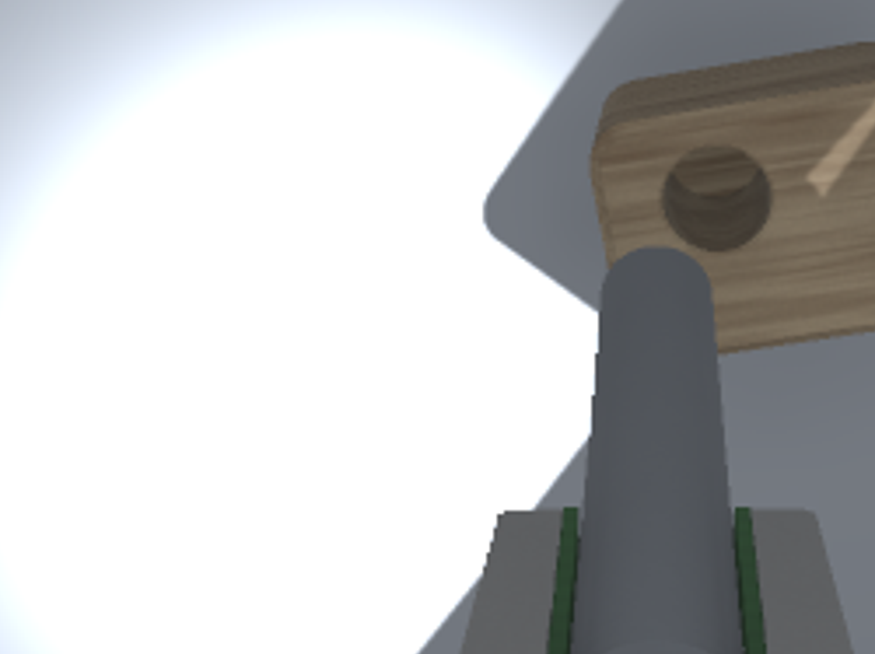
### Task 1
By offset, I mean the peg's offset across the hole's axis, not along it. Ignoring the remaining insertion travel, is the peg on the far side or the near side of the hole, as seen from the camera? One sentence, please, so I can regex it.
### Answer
It is on the far side.
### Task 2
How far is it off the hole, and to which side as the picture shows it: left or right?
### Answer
9 mm to the left
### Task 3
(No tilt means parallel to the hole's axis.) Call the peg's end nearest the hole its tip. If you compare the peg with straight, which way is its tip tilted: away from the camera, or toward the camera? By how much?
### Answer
Toward the camera, 4 degrees
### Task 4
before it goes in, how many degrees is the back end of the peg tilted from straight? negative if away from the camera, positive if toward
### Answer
-4°
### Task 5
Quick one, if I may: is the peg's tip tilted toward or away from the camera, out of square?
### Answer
Toward
